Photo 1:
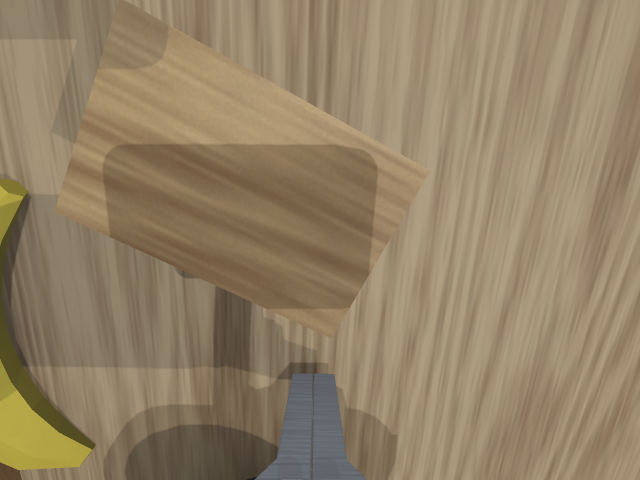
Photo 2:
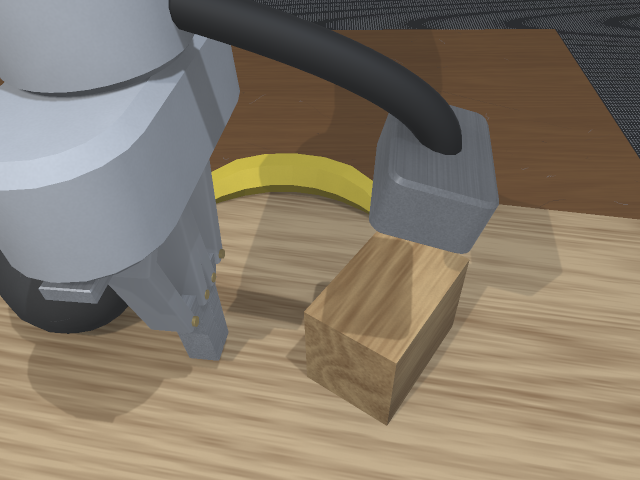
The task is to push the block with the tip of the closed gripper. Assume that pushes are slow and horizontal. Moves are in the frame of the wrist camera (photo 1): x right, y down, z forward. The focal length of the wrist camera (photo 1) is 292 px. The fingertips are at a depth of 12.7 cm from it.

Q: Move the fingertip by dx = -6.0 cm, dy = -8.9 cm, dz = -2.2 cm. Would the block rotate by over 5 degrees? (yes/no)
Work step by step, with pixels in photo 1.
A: The push goes from [313, 388] to [144, 171].
In photo 1, it goes mostly up.
The center of mass is at [262, 184]. Projected to the push's height, it's at [270, 182].
The push's line passes left of the center of mass.
Pushing up, left of the center of mass, turns it clockwise.
Answer: yes
